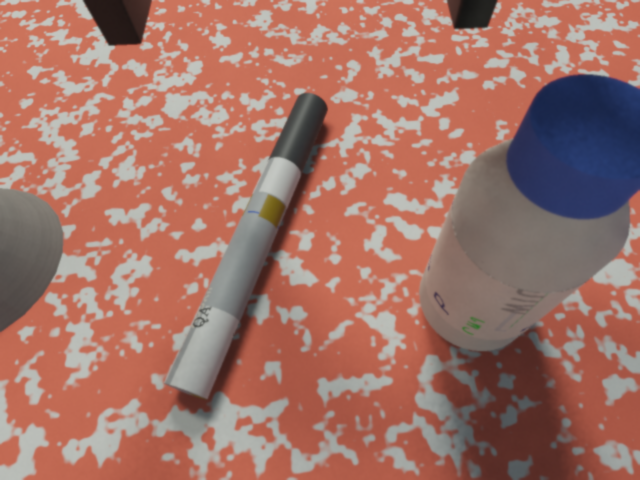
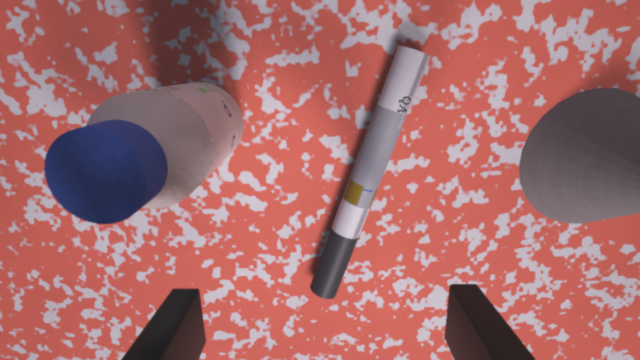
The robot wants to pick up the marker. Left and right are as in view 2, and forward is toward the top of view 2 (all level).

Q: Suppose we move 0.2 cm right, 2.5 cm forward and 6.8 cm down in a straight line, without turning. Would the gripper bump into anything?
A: Yes.
